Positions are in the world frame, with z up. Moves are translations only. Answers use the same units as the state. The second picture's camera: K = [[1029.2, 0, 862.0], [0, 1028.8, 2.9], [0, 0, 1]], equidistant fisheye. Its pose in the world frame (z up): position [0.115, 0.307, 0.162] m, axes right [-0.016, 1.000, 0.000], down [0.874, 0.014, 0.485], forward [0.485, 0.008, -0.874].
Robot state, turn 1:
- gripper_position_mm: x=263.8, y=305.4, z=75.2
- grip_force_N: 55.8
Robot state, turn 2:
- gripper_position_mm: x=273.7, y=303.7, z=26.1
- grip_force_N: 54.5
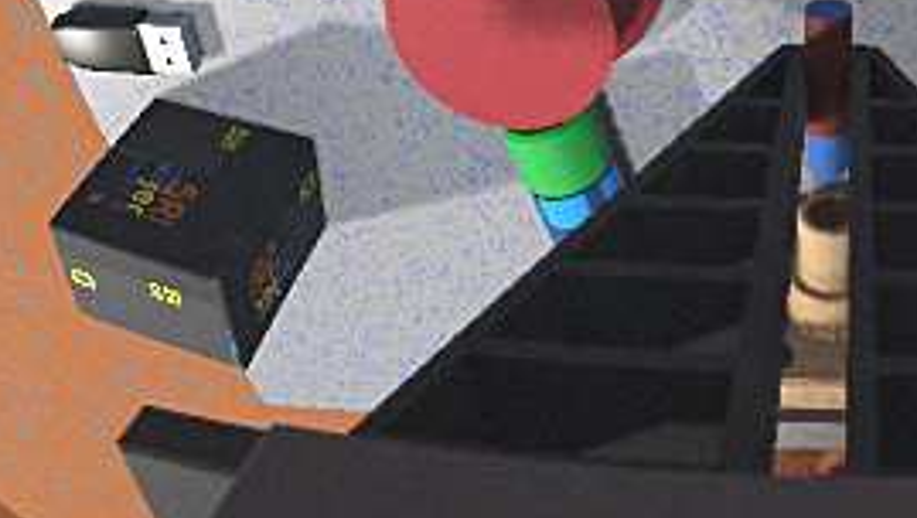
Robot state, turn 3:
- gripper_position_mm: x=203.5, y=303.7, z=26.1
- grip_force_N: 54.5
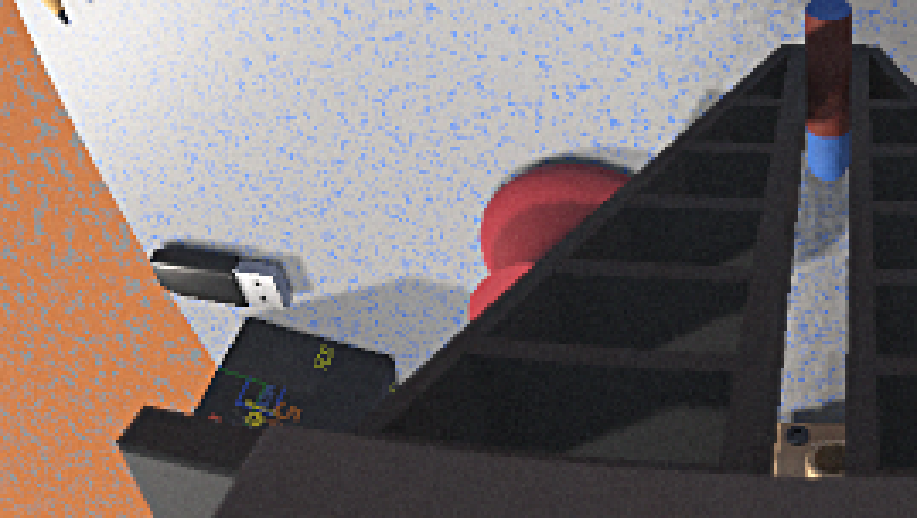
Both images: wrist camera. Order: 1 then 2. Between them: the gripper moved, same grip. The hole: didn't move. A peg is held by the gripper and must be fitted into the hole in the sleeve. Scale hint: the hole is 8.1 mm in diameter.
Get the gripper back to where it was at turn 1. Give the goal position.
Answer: x=263.8, y=305.4, z=75.2

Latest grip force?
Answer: 54.5 N
